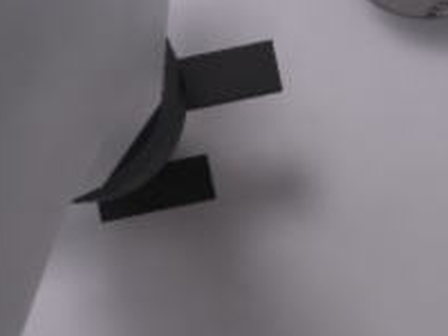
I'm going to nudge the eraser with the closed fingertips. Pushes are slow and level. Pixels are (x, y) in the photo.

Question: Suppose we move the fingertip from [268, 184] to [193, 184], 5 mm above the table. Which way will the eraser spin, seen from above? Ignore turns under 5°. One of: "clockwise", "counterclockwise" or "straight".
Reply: straight
